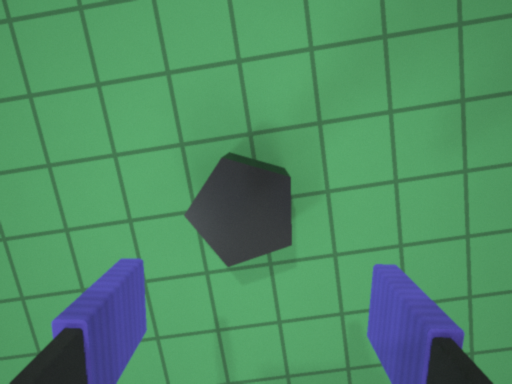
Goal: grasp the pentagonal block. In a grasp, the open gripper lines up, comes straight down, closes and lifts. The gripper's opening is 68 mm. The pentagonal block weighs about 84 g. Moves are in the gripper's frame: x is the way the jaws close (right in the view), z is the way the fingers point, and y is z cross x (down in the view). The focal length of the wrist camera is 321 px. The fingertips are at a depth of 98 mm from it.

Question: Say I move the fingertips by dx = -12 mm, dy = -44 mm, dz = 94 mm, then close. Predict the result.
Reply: It slips out as the fingers close.
